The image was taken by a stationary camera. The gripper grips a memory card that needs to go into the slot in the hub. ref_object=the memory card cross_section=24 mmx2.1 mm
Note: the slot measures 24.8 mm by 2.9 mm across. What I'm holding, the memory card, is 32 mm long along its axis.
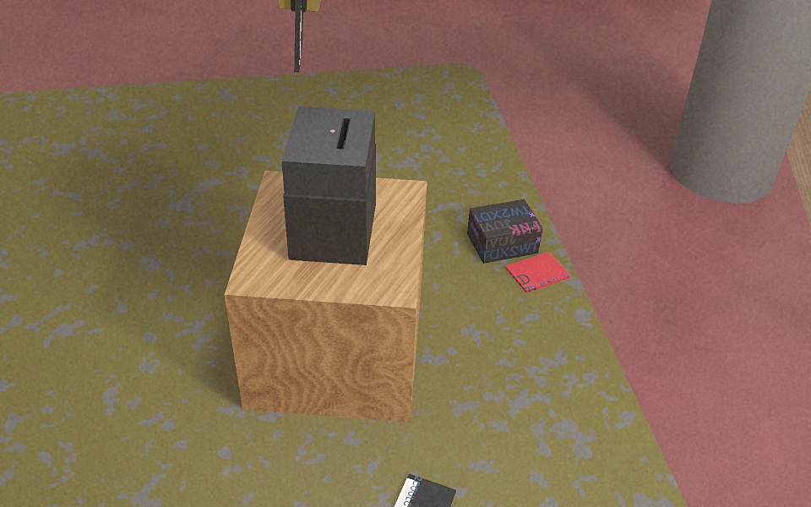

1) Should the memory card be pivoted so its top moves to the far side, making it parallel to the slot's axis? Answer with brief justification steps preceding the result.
If it were straight, the memory card would be seen about 61° from end-on
It's seen about 59° from end-on
Its top leans 61 - 59 = 2° to the near side, so its lower end points to the far side
So: Yes

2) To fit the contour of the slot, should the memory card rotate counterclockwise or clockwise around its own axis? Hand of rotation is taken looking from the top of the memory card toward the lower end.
Clockwise

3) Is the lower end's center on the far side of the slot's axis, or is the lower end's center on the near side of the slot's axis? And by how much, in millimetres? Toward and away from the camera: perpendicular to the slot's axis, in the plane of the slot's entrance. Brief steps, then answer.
Lower end at (298, 56), slot at (343, 132)
Gap along the axis ≈ 40.6 mm
Pushed straight in, it lands at (303, 139)
Its miss has a component of 5.9 px to the near side
Scale that way ≈ 1.27 px/mm
Offset = 5.9 / 1.27 = 4.6 mm
So: Near side, 4.6 mm

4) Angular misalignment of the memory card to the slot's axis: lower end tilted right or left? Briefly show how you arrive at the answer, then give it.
Lower end at (298, 56)
20 mm back along its center line: (299, 12)
If it were straight, that would be at (295, 11)
The difference has a component of 3.8 px right
At about 2.55 px/mm, that's 3.8 / 2.55 = 1.5 mm
Its top leans asin(1.5 / 20) = 4° that way, so its lower end points left
So: Left
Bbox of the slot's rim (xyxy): [336, 117, 349, 148]
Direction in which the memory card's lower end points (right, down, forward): [-0.10, 0.72, 0.68]
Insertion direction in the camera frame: [-0.03, 0.75, 0.67]
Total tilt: 5 deg
